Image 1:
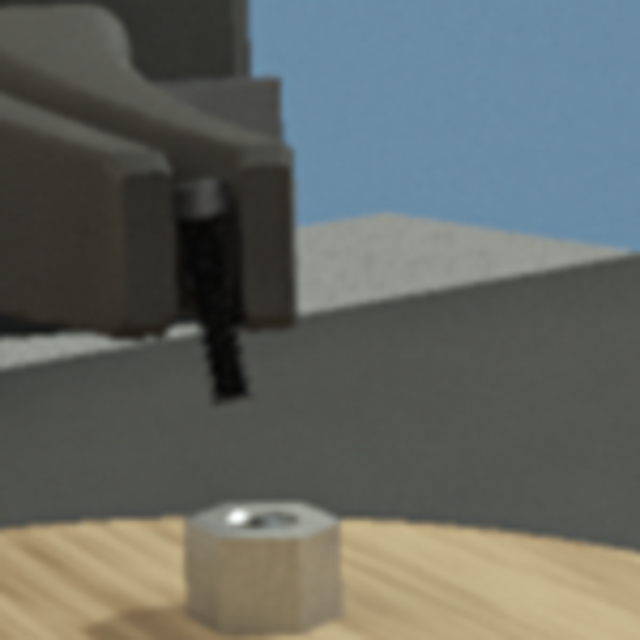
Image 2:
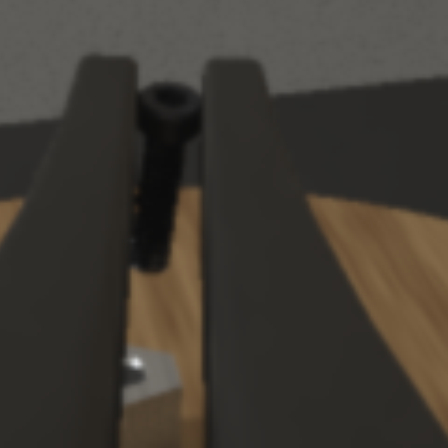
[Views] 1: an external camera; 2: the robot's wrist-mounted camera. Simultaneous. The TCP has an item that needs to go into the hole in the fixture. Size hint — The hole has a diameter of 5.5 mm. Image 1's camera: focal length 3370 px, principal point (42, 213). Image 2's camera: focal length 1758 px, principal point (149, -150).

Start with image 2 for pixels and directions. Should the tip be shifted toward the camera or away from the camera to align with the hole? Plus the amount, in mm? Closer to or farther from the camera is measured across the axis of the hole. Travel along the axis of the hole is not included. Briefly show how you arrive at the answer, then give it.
Image 2: tip at (149, 262), hole at (117, 372)
Image 1: tip at (232, 401), hole at (262, 520)
Let g be the gap along the axis, d the offset away from image 2's camera, and s the offset to the right in image 2
s ≈ 2.8 mm
In image 2 it looks 9.9 mm out along the axis: 0.9 g + 0.43 d = 9.9
In image 1 it looks 9.8 mm out along the axis: 0.97 g - 0.23 d - 0.09 s = 9.8
Solving: g = 10.6 mm, d = 0.9 mm
Answer: toward, 0.9 mm

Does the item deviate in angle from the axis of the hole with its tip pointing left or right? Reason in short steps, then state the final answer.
Tip at (149, 262)
10 mm back along its center line: (161, 175)
If it were straight, that would be at (151, 160)
The difference has a component of 10.0 px right
At about 10.81 px/mm, that's 10.0 / 10.81 = 0.9 mm
Its top leans asin(0.9 / 10) = 5° that way, so its tip points left
Answer: left

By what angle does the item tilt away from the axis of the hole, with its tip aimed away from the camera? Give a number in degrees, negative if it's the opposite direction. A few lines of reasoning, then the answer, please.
If it were straight, the item would be seen about 68° from end-on
It's seen about 52° from end-on
Its top leans 68 - 52 = 16° toward the camera, so its tip points away from the camera
Answer: 16

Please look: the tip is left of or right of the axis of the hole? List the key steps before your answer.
Tip at (149, 262), hole at (117, 372)
Gap along the axis ≈ 10.6 mm
Pushed straight in, it lands at (147, 368)
Its miss has a component of 29.9 px right
Scale that way ≈ 10.54 px/mm
Offset = 29.9 / 10.54 = 2.8 mm
Answer: right
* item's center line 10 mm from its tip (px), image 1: (210, 283)
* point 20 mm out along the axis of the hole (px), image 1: (260, 286)
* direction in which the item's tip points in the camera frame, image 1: [0.18, 0.98, -0.08]
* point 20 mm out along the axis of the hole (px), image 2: (120, 169)
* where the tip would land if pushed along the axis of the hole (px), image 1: (234, 525)

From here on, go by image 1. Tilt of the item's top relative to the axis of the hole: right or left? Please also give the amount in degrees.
left, 10°

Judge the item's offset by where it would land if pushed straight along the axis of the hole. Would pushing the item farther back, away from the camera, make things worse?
No

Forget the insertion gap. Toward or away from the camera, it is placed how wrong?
Too much toward the camera
